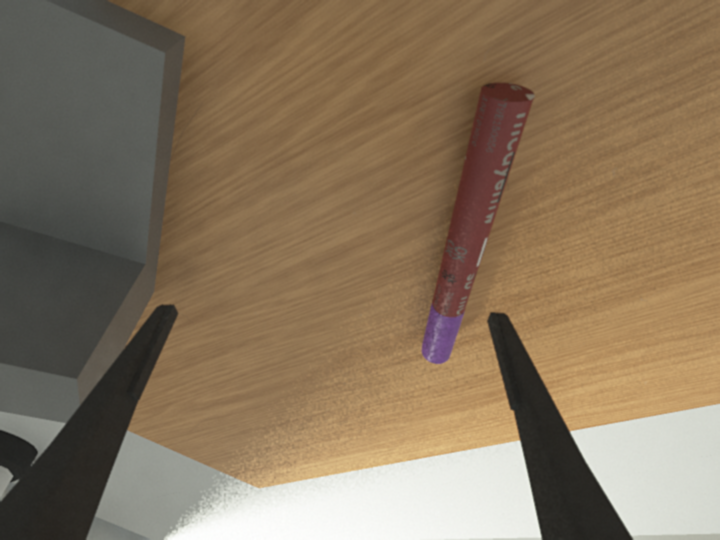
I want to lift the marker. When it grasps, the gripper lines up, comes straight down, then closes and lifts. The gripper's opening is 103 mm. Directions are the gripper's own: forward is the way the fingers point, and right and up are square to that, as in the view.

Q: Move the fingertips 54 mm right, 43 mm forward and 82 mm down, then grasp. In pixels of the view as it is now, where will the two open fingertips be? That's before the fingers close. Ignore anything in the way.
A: [348, 346] and [534, 351]

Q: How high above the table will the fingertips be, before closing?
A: 8 mm

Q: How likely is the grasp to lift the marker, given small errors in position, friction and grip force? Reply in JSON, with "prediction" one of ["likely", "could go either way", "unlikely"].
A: {"prediction": "likely"}
